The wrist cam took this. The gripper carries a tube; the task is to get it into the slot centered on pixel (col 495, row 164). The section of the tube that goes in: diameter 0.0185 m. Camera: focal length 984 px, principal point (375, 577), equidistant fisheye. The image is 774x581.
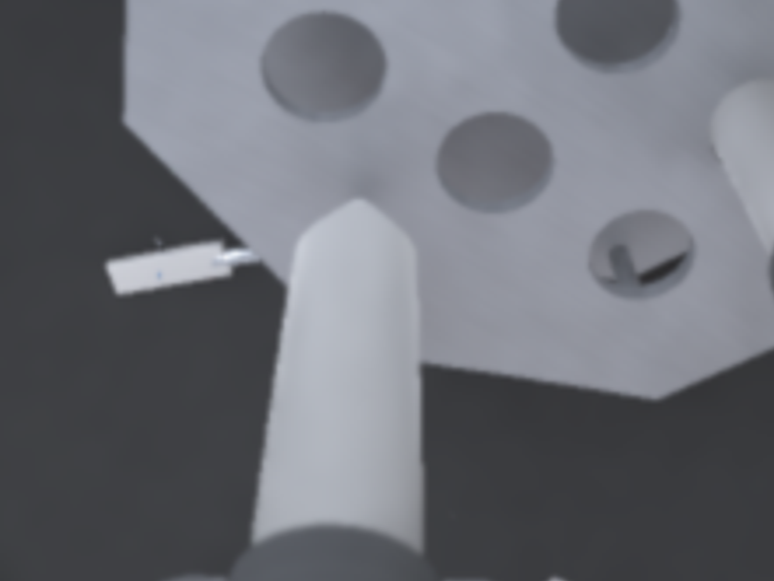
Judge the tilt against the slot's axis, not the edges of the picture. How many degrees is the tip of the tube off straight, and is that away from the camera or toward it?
2°, away from the camera
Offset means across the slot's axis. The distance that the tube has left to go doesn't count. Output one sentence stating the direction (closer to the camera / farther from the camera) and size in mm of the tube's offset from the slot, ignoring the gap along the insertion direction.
The tube is 6.1 mm farther from the camera.
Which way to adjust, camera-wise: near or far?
Near.
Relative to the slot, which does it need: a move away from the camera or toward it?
toward
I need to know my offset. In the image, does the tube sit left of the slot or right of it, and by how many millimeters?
Left of it, 22.6 mm
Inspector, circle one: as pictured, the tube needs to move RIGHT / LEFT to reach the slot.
Right
